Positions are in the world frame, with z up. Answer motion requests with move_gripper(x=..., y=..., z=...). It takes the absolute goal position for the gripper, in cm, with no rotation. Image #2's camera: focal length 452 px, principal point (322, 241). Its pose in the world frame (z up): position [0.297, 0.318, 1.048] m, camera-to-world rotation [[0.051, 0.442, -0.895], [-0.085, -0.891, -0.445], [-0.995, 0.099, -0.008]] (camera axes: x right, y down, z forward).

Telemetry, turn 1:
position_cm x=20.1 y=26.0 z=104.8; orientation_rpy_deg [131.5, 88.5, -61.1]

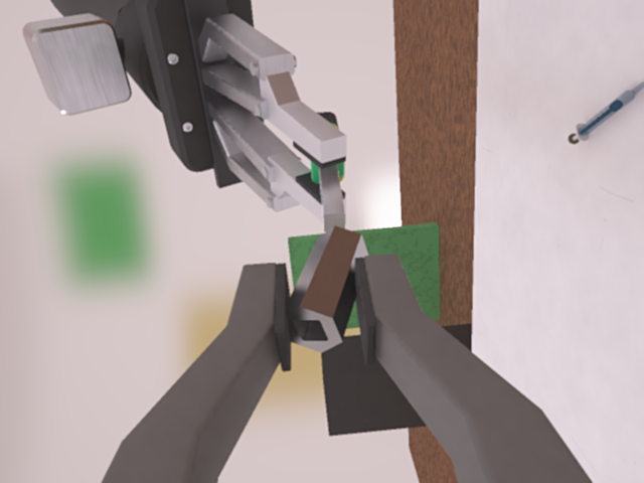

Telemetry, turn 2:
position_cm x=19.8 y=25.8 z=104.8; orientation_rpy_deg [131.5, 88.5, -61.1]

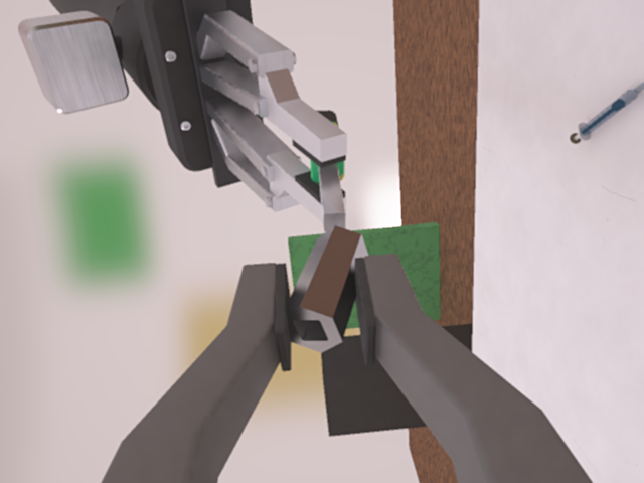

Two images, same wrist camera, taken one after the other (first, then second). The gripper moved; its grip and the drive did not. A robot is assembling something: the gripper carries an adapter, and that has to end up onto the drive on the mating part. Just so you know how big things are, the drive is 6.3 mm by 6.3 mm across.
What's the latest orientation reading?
[131.5, 88.5, -61.1]

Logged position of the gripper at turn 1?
x=20.1 y=26.0 z=104.8
